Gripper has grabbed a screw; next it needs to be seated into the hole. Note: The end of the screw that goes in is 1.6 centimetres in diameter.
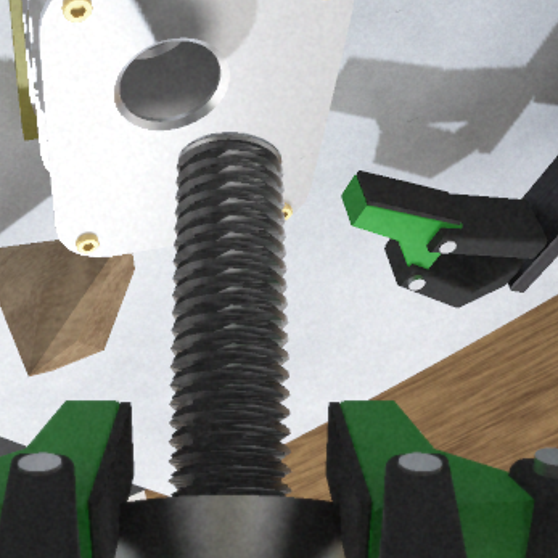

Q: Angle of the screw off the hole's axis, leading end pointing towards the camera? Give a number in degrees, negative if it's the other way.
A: 9
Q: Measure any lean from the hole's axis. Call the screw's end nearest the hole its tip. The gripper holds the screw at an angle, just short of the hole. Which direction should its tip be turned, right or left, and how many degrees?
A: Left, 19 degrees
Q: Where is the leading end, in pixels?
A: [229, 158]
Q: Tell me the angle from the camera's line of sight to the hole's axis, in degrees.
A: 42
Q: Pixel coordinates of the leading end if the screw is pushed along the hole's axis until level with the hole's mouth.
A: [201, 90]
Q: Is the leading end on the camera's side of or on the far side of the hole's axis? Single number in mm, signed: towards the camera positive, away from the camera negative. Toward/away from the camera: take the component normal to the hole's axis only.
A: -3.1
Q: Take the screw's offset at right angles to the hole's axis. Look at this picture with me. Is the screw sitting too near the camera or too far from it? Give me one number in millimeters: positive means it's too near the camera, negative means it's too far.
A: -3.1 mm
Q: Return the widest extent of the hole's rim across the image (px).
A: 105
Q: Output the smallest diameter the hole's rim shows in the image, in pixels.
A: 77
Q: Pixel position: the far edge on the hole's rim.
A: [186, 120]
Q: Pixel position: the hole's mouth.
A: [172, 86]
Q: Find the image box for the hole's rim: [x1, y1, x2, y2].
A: [121, 44, 222, 125]
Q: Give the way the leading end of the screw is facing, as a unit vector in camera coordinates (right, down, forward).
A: [0.00, -0.93, 0.38]
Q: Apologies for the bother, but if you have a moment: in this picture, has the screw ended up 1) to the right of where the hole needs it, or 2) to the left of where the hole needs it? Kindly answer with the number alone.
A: 1
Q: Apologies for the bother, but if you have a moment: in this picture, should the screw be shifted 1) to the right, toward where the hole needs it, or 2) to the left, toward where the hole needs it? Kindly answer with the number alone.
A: 2
